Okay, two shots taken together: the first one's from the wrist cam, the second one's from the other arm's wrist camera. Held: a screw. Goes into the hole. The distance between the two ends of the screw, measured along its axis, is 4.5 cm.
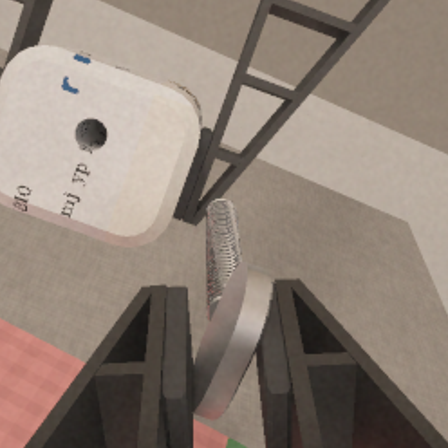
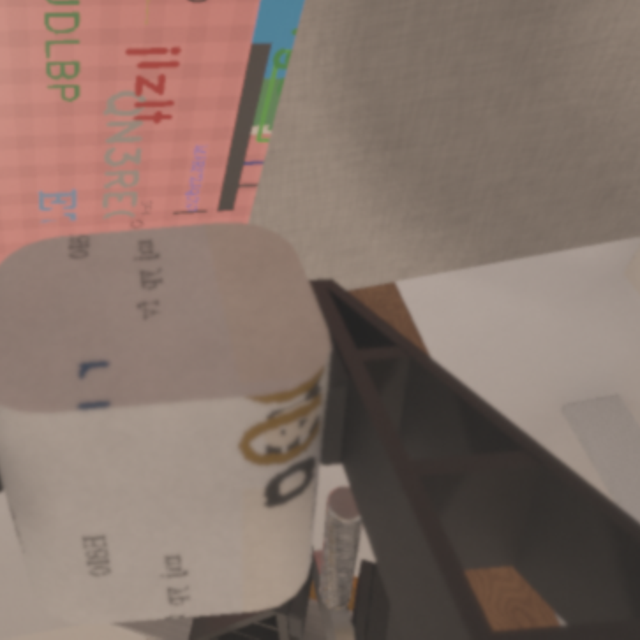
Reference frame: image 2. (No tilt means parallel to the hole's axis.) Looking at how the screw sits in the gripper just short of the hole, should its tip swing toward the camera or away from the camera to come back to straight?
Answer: Its tip should swing 11° away from the camera.
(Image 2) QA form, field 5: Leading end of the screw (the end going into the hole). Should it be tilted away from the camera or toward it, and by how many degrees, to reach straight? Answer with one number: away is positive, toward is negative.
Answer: 11°
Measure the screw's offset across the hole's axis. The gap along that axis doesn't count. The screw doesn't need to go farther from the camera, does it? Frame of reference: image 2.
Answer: No, it doesn't.
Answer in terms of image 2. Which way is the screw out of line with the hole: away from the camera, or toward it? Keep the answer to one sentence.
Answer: It is out of line away from the camera.
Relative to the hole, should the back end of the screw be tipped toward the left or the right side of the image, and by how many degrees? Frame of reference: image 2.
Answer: Toward the left side, 2 degrees
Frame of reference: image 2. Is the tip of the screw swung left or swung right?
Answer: It's swung left.
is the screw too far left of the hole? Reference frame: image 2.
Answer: no
